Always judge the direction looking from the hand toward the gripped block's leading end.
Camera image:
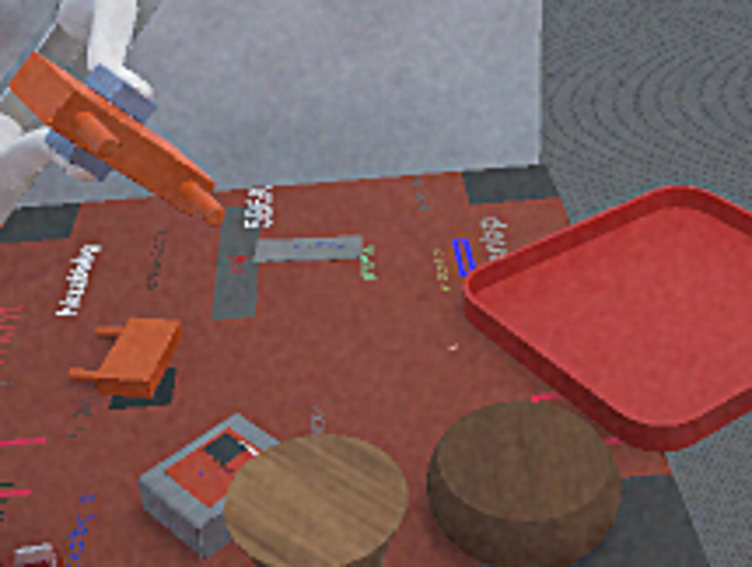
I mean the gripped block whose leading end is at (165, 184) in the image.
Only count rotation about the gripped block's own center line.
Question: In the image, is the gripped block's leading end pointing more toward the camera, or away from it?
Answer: Toward
